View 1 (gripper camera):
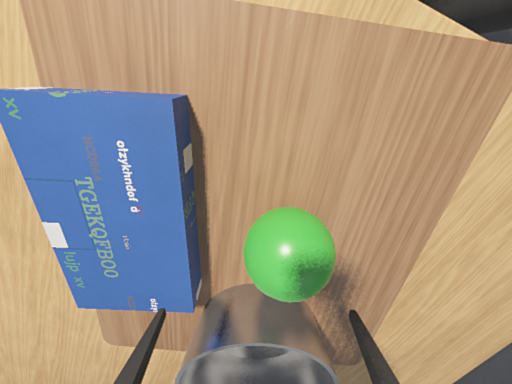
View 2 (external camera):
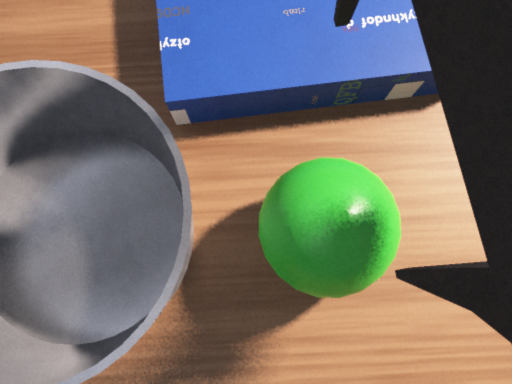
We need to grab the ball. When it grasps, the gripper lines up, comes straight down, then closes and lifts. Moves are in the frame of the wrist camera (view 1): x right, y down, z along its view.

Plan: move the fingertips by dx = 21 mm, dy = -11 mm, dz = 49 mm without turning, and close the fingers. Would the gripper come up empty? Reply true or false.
false
